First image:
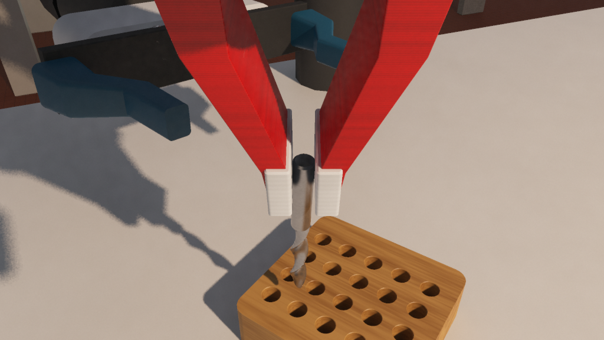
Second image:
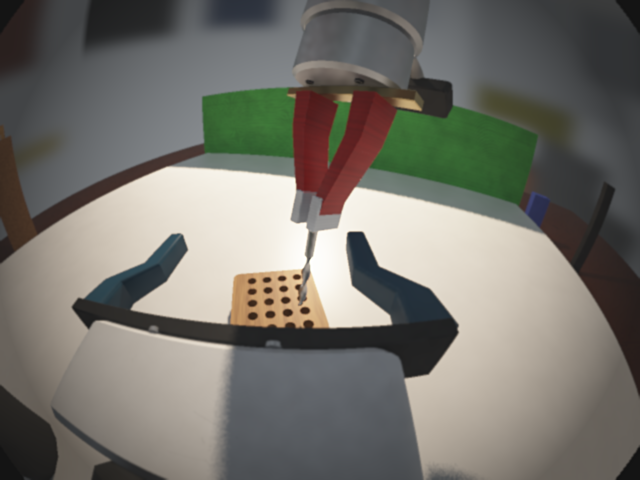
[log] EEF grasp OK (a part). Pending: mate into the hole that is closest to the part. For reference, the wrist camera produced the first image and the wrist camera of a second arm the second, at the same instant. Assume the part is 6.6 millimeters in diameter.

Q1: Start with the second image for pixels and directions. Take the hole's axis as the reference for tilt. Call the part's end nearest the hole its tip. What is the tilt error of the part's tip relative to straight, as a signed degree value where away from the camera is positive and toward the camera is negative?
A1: -11°
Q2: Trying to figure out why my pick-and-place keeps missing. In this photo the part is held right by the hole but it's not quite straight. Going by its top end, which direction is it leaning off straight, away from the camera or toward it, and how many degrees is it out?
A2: Away from the camera, 11°
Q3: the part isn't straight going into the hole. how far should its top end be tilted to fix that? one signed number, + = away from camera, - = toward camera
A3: -11°
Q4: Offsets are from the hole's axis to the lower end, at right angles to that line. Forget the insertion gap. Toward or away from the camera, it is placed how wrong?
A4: Too much toward the camera
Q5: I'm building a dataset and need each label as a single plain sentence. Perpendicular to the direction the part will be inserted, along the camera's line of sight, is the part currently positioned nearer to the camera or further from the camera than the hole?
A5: It is positioned nearer to the camera.
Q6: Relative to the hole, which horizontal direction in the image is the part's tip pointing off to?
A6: Left
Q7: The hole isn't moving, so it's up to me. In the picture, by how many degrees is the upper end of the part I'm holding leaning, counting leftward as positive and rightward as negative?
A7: -7°
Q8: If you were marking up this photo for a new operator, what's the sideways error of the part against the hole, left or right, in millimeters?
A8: Left, 3 mm
